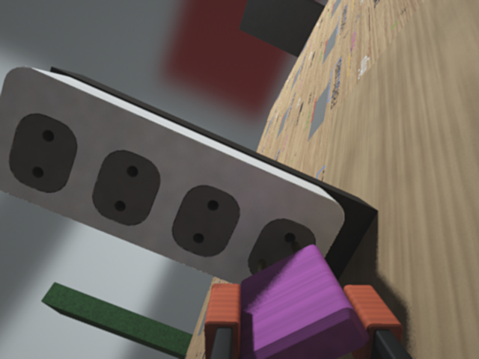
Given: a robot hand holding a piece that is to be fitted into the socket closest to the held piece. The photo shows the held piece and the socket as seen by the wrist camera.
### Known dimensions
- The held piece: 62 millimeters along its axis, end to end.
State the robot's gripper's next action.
Twist the piece 36° counterclockwise, as seen from its back end. Shift the piece 1.8 mm right and 1.4 mm away from the camera. Then slide it straight in.
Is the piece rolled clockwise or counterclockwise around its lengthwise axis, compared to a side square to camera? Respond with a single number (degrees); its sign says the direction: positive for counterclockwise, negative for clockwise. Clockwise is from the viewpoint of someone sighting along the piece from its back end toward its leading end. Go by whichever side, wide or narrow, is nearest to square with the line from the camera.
16
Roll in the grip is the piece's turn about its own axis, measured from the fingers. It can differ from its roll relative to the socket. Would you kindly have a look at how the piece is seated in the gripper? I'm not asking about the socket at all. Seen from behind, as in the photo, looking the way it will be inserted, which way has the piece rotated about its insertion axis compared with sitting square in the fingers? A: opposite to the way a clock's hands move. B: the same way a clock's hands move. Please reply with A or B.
A
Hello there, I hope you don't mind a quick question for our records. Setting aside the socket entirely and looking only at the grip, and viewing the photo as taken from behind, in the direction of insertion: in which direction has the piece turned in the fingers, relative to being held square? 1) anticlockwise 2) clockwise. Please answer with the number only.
1
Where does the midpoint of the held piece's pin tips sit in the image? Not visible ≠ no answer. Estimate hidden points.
(278, 253)
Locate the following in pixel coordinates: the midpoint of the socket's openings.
(281, 253)
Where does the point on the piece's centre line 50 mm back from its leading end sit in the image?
(296, 326)
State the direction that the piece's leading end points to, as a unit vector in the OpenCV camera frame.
[0.01, -0.21, 0.98]
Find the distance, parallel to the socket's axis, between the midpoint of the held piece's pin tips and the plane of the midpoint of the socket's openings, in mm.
1.5 mm
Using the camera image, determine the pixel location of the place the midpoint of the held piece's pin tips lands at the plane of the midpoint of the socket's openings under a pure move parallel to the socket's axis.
(277, 252)
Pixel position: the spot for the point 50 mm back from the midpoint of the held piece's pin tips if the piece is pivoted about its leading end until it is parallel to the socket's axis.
(296, 326)
